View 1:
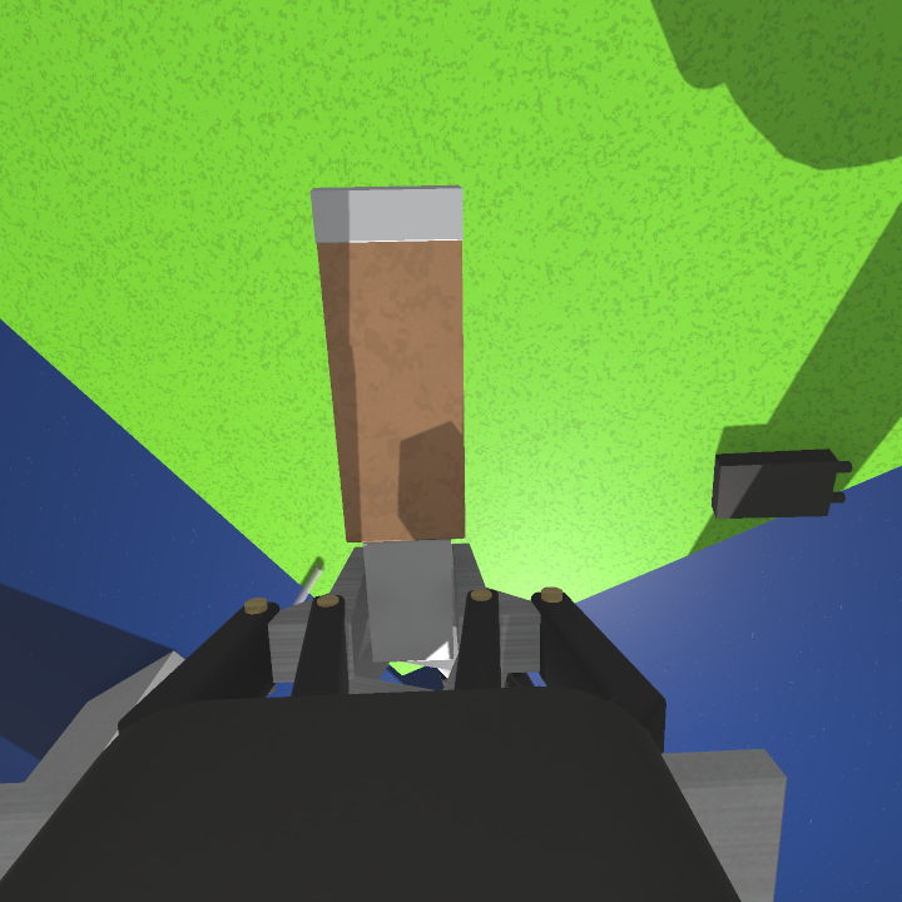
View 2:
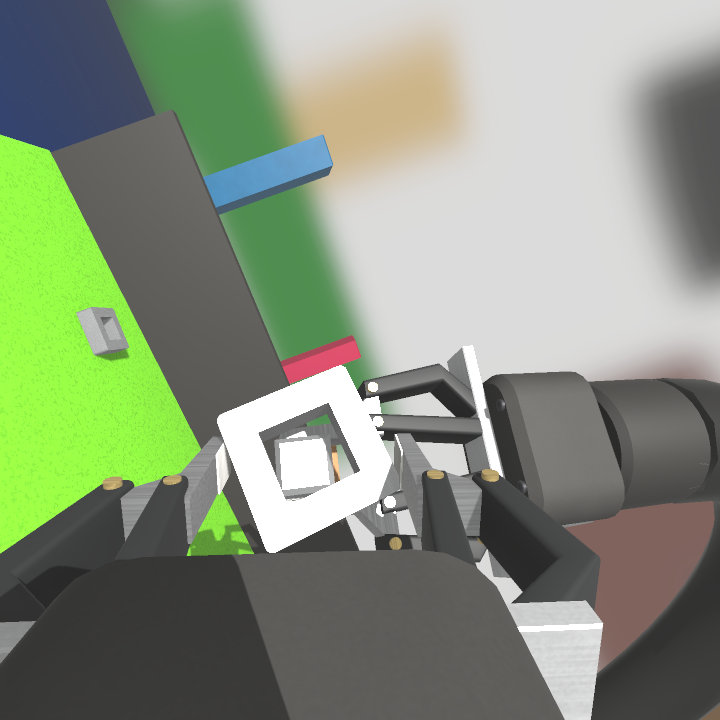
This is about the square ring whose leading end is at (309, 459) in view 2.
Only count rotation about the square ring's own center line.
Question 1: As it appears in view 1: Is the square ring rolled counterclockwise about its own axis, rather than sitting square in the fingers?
No
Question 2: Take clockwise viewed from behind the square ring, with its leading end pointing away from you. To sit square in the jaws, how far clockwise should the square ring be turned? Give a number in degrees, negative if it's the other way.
24
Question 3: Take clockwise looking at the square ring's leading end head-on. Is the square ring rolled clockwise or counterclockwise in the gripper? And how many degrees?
Clockwise, 24°
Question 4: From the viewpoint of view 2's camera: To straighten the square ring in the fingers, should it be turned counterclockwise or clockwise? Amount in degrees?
Clockwise, 24°
